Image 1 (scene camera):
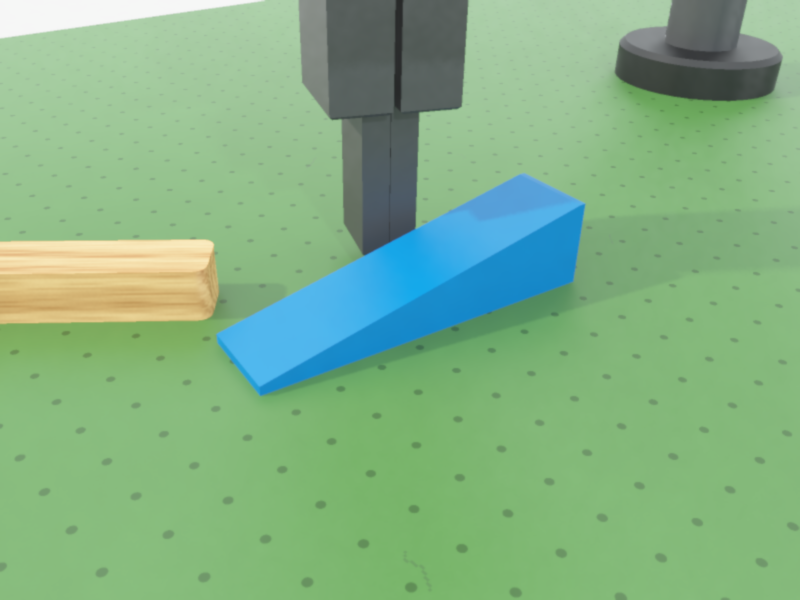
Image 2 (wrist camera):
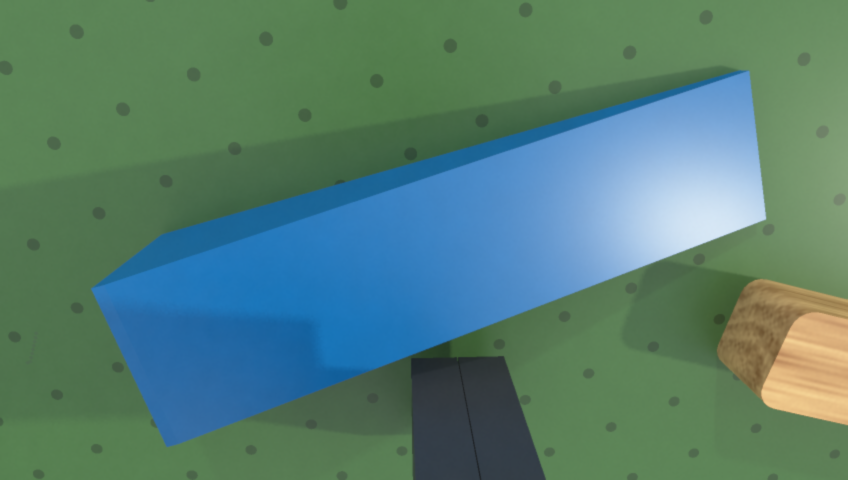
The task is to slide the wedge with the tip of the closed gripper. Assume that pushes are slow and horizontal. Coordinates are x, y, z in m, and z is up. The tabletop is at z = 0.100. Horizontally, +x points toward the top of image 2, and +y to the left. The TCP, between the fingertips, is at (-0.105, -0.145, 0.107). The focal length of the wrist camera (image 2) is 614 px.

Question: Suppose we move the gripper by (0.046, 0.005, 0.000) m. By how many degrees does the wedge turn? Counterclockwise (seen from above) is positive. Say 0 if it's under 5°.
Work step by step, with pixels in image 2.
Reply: The push goes from (456, 409) to (431, 181).
In image 2, it goes mostly up.
The center of mass is at (388, 261). Projected to the push's height, it's at (388, 256).
The push's line passes right of the center of mass.
Pushing up, right of the center of mass, turns it counterclockwise.
Answer: 34
